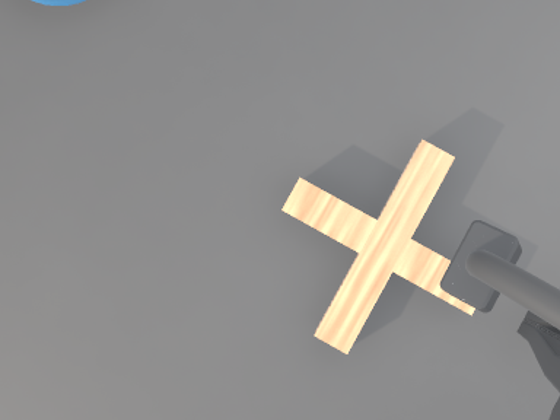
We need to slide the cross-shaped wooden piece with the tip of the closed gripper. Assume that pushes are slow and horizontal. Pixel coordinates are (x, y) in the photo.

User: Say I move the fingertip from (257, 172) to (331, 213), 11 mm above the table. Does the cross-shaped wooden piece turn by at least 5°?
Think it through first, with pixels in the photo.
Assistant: In the photo, it goes mostly right.
The center of mass is at (384, 245).
The push's line passes through the center of mass.
Pushing right, through the center of mass, slides it with almost no turn.
Answer: No.
